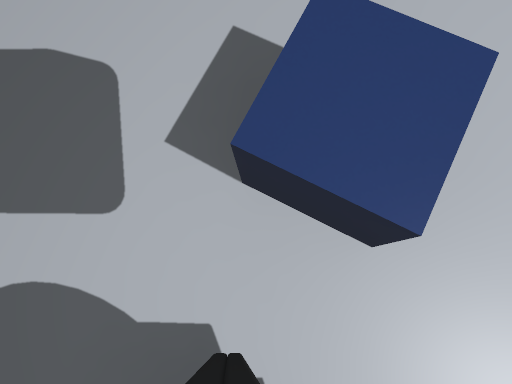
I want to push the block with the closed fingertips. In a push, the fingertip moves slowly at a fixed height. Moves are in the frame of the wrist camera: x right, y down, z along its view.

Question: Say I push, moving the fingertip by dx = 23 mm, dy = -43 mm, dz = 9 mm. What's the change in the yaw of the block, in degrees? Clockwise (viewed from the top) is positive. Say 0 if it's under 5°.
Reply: 0

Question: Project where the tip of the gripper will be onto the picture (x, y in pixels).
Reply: (318, 185)

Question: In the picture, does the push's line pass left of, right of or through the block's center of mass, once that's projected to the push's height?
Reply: Through it
